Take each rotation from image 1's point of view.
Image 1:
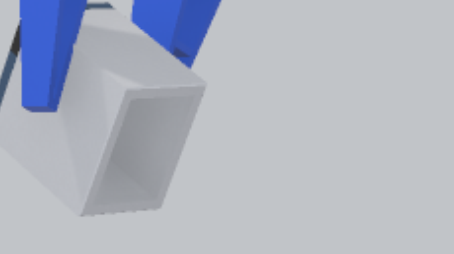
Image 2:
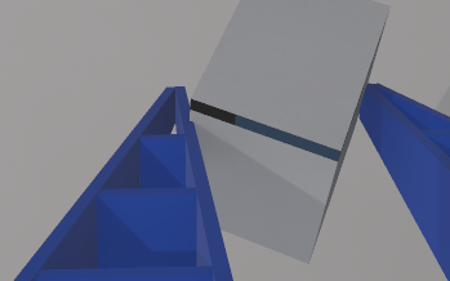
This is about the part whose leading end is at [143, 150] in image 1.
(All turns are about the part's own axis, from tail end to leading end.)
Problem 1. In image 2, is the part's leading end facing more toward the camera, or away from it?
Away
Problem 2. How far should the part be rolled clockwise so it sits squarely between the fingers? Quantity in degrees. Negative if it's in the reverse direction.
25
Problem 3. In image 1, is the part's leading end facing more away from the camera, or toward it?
Toward
